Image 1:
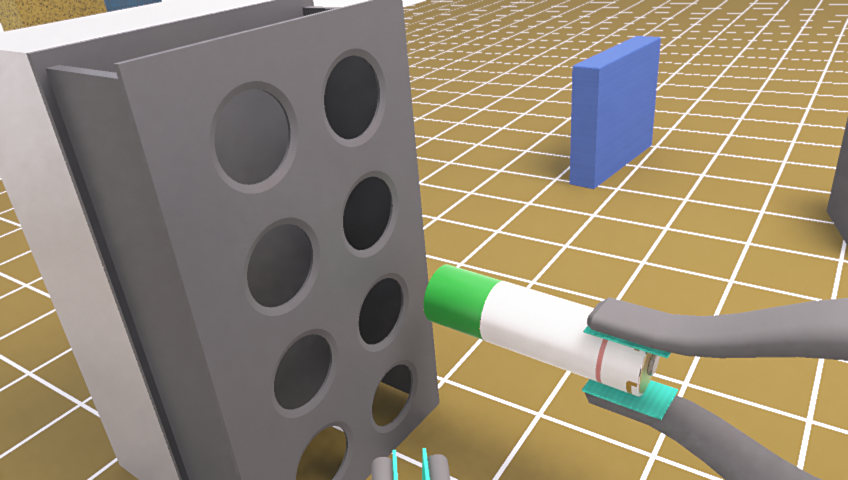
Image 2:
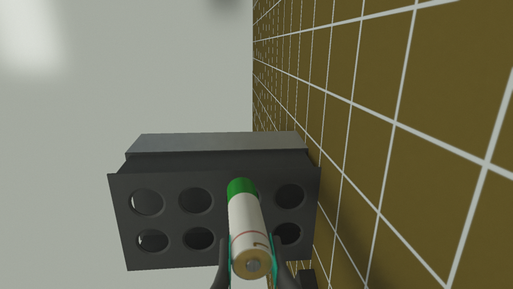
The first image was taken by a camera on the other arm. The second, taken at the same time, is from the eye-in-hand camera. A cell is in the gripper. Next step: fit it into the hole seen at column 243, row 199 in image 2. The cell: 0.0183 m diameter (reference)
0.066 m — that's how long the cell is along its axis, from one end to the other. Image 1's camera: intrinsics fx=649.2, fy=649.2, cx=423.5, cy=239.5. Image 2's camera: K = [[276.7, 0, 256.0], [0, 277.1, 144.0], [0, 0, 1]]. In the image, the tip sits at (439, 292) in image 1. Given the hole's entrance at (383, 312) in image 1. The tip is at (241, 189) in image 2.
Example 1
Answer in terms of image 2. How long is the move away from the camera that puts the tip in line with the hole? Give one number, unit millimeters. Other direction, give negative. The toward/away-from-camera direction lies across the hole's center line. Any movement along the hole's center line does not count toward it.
+14.6

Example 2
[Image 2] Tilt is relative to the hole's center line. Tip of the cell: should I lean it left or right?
Right.

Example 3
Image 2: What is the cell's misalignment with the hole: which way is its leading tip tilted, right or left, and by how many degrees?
Left, 2.3 degrees

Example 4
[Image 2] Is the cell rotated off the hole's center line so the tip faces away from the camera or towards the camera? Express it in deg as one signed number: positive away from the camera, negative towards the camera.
+1.7

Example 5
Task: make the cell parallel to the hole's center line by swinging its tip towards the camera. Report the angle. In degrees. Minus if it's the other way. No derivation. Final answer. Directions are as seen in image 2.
+1.7
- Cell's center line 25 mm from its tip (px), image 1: (511, 316)
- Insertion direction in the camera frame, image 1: [-0.80, -0.22, 0.55]
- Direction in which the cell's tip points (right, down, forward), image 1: [-0.82, -0.24, 0.51]
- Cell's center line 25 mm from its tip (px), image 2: (244, 211)
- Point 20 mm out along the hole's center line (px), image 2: (245, 216)
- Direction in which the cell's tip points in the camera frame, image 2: [-0.13, -0.34, 0.93]
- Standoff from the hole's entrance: 10.6 mm
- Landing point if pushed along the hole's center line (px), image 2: (240, 181)
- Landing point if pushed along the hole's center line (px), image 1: (411, 284)

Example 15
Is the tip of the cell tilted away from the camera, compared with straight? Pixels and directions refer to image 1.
No

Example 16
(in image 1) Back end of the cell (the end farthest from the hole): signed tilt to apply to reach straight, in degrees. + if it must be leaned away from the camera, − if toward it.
-2.8°

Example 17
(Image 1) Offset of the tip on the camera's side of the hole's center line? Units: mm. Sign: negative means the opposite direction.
-9.5

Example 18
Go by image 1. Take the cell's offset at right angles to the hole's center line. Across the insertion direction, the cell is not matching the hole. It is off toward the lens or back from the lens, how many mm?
Back from the lens, 9.5 mm.
